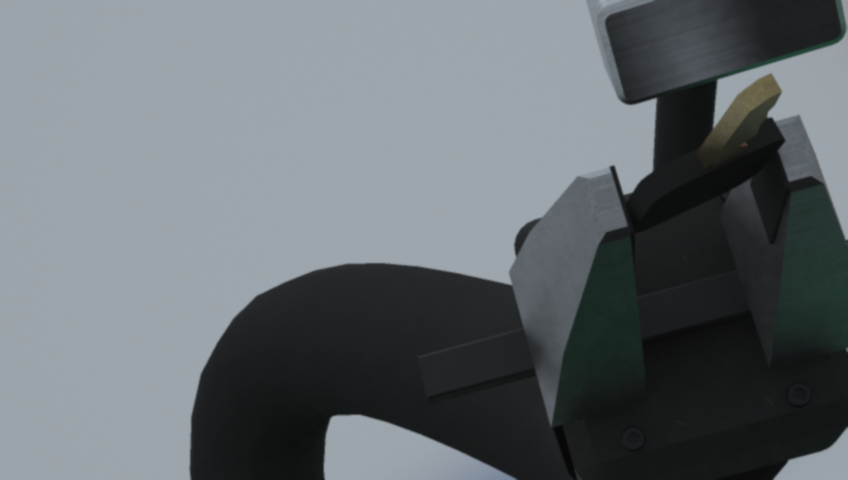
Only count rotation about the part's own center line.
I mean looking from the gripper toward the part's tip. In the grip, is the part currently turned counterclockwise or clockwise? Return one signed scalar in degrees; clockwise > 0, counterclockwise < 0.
+12
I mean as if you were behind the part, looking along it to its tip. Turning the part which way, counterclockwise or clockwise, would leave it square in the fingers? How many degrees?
counterclockwise, 12 degrees
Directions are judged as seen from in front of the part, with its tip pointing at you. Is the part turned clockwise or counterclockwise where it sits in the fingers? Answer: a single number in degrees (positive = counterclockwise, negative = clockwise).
+12
